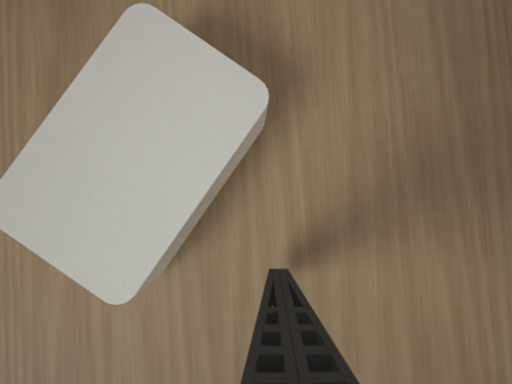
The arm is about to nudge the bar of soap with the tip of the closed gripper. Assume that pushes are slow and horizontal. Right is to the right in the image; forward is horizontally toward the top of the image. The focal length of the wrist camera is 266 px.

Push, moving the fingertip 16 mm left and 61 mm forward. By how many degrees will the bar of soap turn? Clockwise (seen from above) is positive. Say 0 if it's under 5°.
-17

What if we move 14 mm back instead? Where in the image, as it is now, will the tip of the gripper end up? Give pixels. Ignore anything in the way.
(278, 317)
